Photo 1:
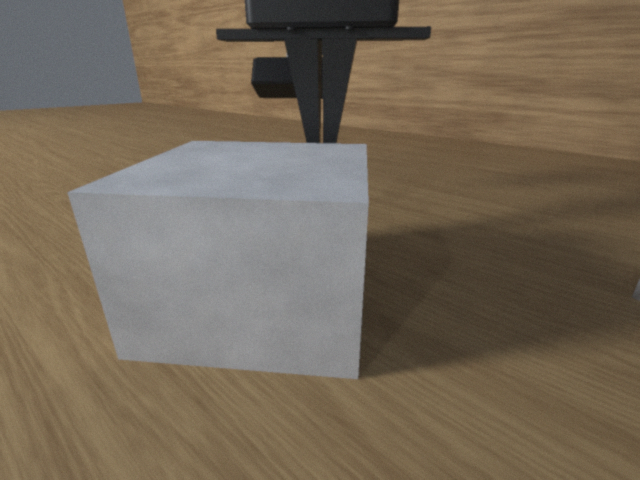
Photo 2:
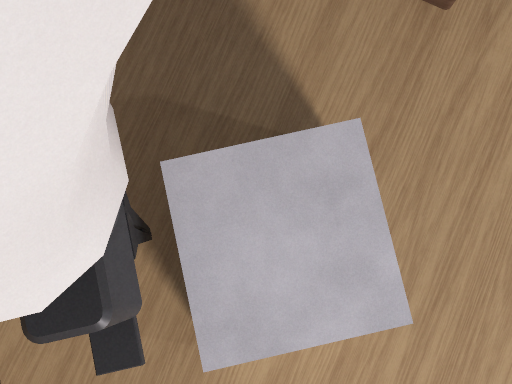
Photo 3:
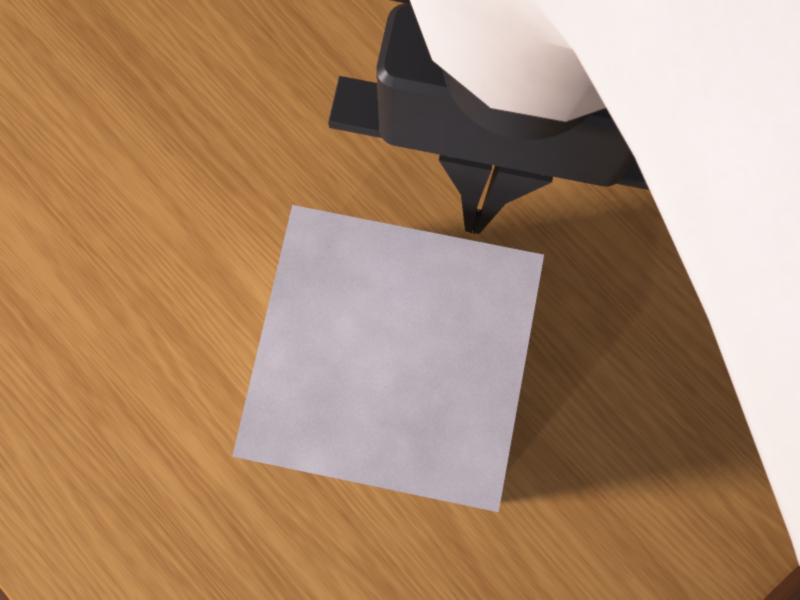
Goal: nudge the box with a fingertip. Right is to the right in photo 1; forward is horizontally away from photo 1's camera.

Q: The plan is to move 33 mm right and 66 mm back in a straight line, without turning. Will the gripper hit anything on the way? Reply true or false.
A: true
